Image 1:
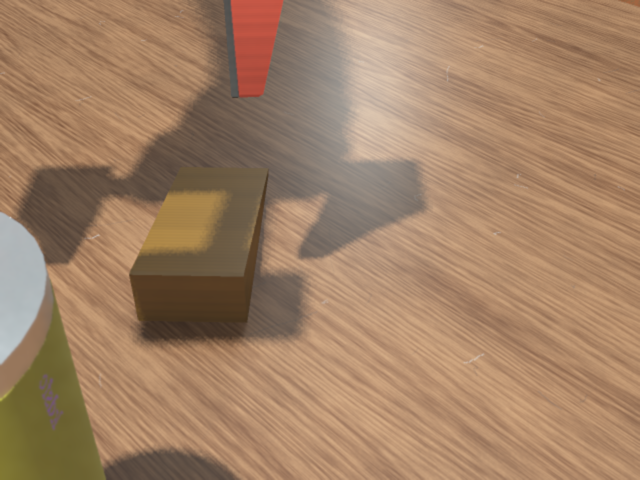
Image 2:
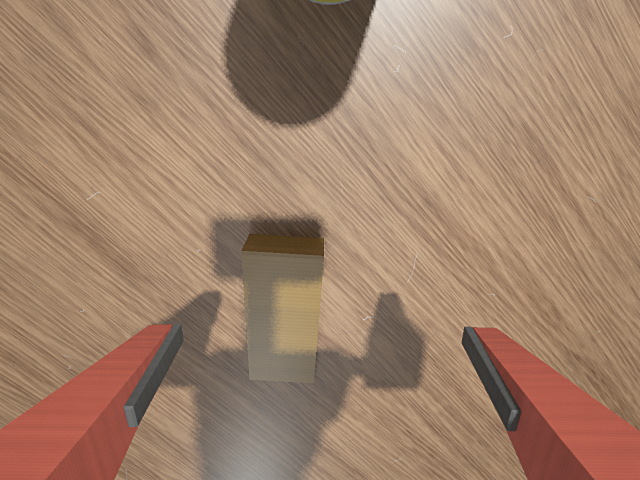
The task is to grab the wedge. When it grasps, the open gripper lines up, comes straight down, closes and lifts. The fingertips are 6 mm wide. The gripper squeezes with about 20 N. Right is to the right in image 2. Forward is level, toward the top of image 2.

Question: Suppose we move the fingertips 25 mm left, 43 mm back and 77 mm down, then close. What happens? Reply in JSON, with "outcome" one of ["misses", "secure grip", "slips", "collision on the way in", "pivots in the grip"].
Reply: {"outcome": "misses"}

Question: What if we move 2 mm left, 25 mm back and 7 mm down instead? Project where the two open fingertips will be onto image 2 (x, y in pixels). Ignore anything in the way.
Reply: (193, 381) and (438, 383)

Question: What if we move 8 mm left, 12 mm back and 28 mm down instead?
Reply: (192, 312) and (412, 314)

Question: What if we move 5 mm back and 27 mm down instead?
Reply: (209, 298) and (435, 300)

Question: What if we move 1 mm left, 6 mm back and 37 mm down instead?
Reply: (214, 286) and (426, 288)

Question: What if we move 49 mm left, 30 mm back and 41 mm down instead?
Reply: (110, 331) and (305, 333)

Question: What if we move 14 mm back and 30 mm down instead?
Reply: (214, 313) and (431, 315)

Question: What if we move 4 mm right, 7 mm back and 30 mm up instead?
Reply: (162, 434) and (518, 438)
